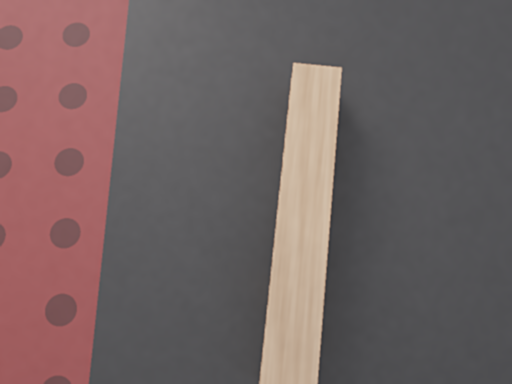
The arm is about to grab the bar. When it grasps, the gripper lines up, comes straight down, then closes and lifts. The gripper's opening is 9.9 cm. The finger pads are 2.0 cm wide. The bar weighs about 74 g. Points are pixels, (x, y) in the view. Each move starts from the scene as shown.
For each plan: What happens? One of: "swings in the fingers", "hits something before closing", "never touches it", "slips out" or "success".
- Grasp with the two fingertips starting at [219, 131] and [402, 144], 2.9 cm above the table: never touches it
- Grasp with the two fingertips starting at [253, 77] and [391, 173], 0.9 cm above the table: success
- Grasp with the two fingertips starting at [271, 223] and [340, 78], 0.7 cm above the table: hits something before closing
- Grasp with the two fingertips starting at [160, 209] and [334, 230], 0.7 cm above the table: success
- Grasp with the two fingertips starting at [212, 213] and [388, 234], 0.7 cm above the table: success
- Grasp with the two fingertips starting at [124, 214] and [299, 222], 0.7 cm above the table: hits something before closing
